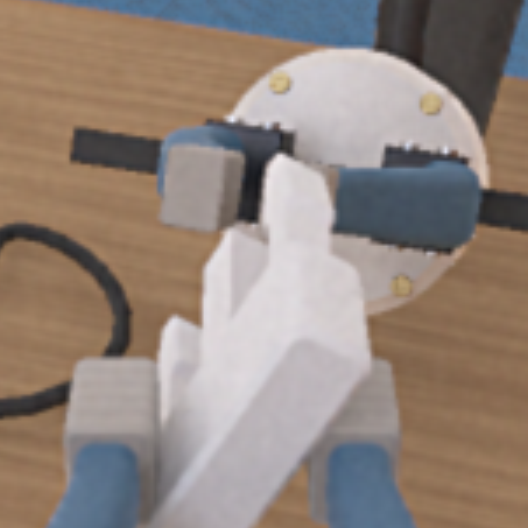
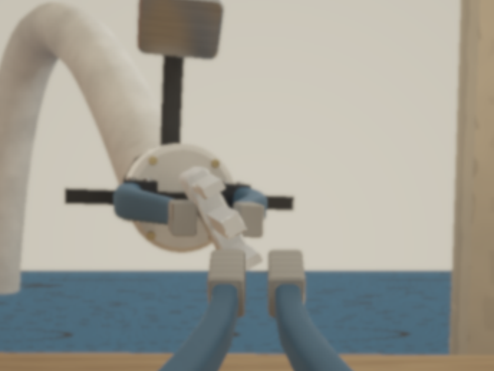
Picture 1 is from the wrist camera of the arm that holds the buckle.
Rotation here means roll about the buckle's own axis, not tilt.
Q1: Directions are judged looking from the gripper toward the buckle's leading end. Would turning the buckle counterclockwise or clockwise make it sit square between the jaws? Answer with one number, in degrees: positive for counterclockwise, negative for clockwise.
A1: 30
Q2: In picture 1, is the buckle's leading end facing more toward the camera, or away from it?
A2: Away
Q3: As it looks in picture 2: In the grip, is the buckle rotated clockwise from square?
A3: No
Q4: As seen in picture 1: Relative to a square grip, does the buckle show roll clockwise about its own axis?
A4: Yes
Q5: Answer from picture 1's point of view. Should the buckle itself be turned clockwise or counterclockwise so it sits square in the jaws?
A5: Counterclockwise
